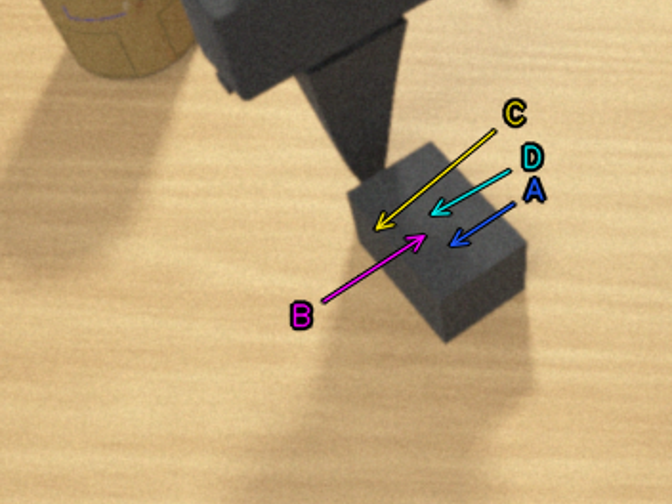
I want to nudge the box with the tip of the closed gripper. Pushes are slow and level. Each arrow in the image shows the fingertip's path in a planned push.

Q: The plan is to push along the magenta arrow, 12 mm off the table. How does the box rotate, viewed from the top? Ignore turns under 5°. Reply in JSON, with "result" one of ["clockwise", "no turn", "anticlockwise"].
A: {"result": "clockwise"}
